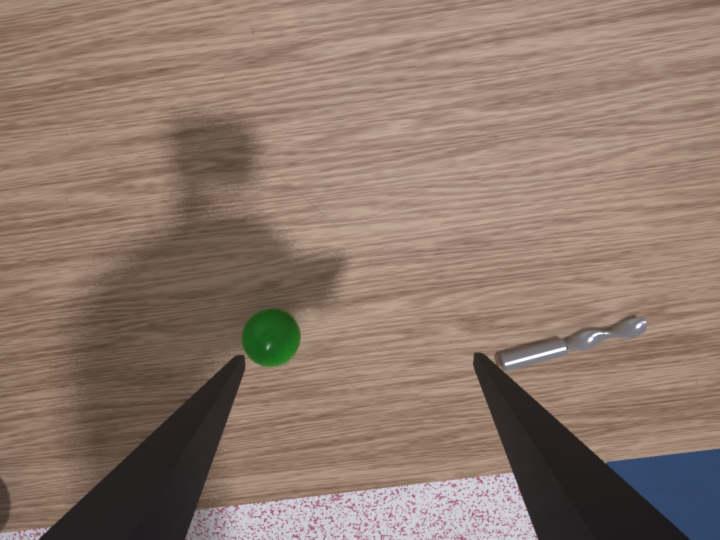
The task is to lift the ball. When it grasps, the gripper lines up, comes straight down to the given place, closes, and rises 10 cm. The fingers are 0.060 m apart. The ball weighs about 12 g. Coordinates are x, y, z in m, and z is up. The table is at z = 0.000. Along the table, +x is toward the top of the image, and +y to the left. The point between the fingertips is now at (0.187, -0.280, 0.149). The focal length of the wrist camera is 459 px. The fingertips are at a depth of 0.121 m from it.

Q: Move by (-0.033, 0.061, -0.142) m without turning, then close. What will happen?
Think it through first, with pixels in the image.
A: Open fingertips: (200, 288) and (304, 287)
Their height above the table: 0.007 m
Way in: clear.
Between the pads: nothing. They close 0.008 m to the side of it.
Answer: The fingers miss it, and close on air.

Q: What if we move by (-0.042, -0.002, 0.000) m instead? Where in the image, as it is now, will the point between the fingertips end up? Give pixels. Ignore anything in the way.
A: (364, 486)

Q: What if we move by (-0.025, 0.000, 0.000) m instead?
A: (359, 437)

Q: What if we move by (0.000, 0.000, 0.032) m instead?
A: (360, 442)

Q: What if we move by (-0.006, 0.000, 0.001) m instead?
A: (359, 381)

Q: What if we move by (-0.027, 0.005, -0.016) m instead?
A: (344, 410)

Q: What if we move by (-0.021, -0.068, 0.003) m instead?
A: (610, 432)

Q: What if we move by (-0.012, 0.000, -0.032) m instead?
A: (358, 343)
